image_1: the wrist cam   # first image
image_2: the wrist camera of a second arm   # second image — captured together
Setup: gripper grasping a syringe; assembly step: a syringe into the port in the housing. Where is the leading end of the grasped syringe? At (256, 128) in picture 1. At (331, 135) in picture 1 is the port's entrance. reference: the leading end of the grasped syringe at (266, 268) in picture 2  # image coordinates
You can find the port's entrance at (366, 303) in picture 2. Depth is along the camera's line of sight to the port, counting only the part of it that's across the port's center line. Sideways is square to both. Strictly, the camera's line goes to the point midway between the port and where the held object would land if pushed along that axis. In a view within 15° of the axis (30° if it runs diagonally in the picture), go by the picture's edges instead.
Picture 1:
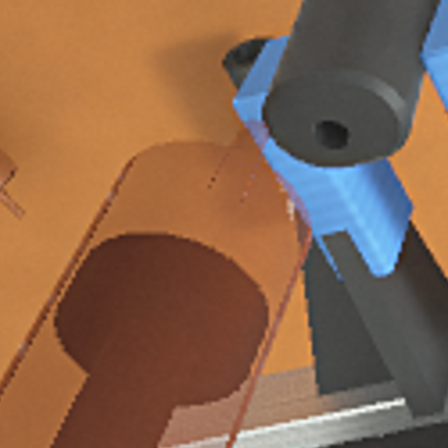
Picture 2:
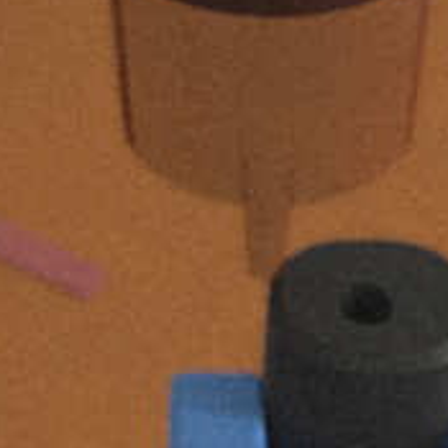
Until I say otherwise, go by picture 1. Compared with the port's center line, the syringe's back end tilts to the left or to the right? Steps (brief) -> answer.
Leading end at (256, 128)
30 mm back along its center line: (168, 315)
If it were straight, that would be at (182, 321)
The difference has a component of 15.9 px to the left
At about 11.24 px/mm, that's 15.9 / 11.24 = 1.4 mm
Its back end leans asin(1.4 / 30) = 3° that way, so its leading end points to the right
Answer: left
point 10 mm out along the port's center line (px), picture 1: (313, 192)
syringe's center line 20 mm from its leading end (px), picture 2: (269, 50)
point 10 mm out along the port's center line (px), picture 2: (382, 208)
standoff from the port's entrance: 0.2 mm
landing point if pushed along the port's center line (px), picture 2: (266, 270)
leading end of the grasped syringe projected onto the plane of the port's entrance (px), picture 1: (256, 127)
